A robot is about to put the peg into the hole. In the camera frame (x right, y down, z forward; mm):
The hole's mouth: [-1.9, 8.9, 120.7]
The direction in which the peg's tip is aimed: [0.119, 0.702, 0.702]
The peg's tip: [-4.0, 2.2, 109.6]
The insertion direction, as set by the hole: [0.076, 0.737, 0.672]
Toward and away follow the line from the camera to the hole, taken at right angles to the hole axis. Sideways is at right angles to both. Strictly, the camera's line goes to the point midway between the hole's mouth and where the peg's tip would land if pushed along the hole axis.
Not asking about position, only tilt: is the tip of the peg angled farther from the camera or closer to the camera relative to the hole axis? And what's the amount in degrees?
2° farther

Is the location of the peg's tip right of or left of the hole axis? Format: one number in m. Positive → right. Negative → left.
-0.002

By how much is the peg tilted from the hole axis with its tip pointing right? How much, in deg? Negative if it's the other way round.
3

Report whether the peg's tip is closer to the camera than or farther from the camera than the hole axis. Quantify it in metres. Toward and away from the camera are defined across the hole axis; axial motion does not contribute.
0.004 m closer
